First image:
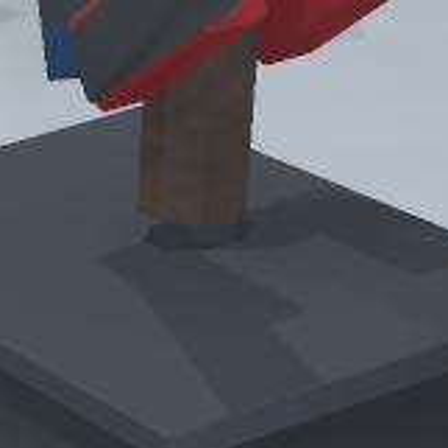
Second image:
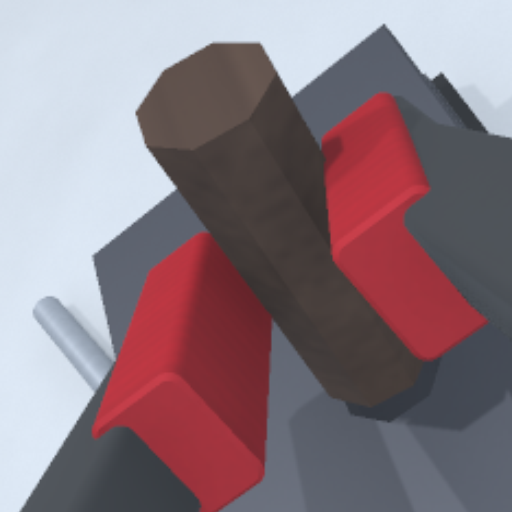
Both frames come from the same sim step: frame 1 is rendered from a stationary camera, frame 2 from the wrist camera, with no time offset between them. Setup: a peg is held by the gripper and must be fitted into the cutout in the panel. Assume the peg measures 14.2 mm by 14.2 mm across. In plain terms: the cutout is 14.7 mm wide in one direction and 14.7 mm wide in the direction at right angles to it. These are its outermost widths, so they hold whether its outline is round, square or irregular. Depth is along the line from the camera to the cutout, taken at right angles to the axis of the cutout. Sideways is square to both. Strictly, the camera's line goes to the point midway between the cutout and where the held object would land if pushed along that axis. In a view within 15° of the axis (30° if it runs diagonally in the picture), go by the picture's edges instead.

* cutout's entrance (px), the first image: [198, 231]
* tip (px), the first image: [191, 213]
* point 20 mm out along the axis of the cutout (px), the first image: [184, 87]
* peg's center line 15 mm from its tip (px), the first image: [198, 101]
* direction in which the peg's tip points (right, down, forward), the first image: [-0.06, 0.89, 0.45]
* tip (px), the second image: [372, 353]
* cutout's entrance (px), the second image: [387, 364]
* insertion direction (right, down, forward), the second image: [0.58, 0.52, 0.63]
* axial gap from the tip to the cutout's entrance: 2.6 mm
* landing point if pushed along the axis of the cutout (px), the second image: [382, 362]
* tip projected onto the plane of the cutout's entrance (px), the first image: [193, 231]
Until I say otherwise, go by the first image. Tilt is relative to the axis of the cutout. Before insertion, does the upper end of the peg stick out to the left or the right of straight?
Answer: right
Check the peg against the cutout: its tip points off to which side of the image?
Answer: Left
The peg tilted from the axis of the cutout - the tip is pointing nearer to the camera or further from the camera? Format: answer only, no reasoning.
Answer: nearer
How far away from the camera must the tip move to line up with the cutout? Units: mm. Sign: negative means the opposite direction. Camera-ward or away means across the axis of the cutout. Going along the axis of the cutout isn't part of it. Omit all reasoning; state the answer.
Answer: -0.4
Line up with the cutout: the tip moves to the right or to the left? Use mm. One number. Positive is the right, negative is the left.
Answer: 0.8
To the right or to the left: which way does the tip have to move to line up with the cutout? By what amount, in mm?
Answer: right, 0.8 mm
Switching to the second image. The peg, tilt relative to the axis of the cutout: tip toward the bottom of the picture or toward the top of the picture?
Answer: down
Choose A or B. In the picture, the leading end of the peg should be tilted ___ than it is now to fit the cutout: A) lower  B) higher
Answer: B
